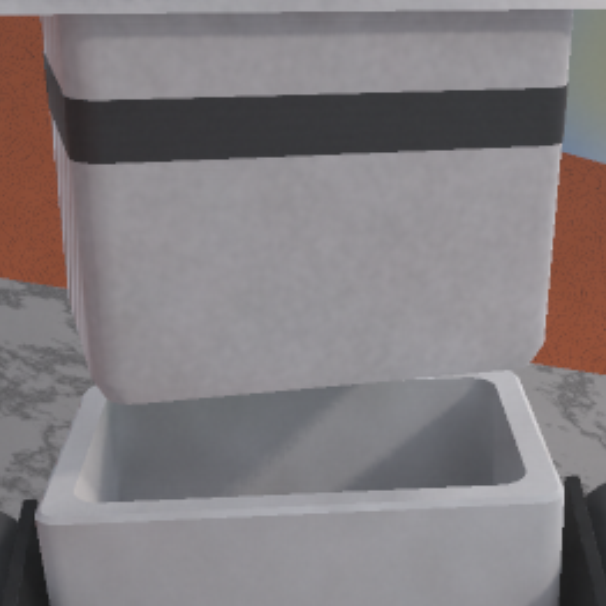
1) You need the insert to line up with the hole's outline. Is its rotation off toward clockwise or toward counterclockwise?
It's off toward counterclockwise.

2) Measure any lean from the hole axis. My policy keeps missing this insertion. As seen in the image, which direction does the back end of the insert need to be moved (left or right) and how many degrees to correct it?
Left, 3 degrees

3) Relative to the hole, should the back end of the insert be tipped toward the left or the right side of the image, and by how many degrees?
Toward the left side, 3 degrees
